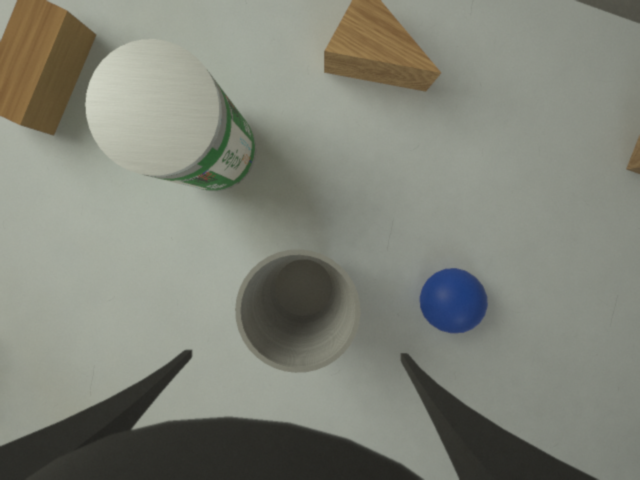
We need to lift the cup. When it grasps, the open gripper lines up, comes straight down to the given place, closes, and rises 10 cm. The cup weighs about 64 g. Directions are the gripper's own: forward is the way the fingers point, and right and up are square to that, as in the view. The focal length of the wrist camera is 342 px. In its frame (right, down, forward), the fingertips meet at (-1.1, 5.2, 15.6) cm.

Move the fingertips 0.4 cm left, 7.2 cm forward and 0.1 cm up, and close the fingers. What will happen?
It's held firmly, and lifts cleanly.

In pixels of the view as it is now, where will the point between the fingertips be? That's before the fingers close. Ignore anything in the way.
(297, 310)
